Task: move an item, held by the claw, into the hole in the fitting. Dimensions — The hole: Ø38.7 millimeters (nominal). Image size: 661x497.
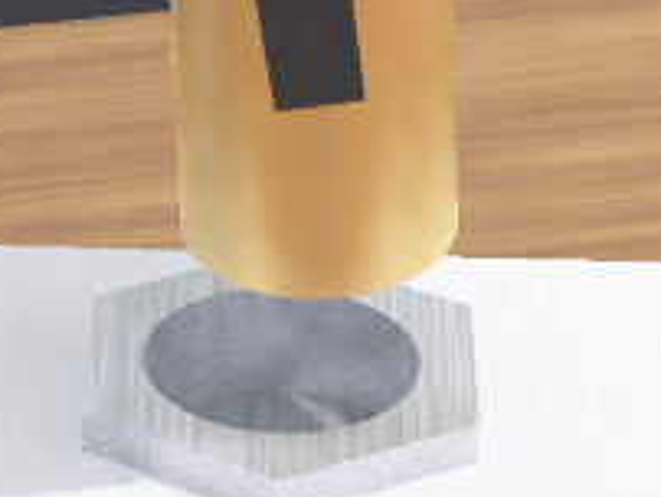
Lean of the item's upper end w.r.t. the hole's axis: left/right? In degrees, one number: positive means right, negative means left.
-2.5
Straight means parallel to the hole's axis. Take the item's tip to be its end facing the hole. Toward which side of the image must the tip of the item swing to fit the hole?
Left
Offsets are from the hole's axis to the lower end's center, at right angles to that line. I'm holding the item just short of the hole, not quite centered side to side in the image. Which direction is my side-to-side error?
Rightward.
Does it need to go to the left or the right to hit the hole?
left
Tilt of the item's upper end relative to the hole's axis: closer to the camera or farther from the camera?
Closer
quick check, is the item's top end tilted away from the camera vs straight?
no
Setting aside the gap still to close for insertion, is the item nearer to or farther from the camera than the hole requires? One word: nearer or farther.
farther
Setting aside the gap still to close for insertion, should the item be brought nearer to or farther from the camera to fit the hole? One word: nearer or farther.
nearer
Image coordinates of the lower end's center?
(318, 222)
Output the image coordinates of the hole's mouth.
(280, 358)
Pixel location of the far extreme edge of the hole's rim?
(282, 287)
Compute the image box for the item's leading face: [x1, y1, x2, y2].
[181, 151, 456, 298]
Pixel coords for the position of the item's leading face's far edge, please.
(318, 150)
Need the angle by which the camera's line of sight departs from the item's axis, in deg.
57.4 degrees
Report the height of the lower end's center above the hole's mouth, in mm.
21.1 mm
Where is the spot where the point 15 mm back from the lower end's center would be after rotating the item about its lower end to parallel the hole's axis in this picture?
(320, 126)
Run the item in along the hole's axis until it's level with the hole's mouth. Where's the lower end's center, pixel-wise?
(316, 354)
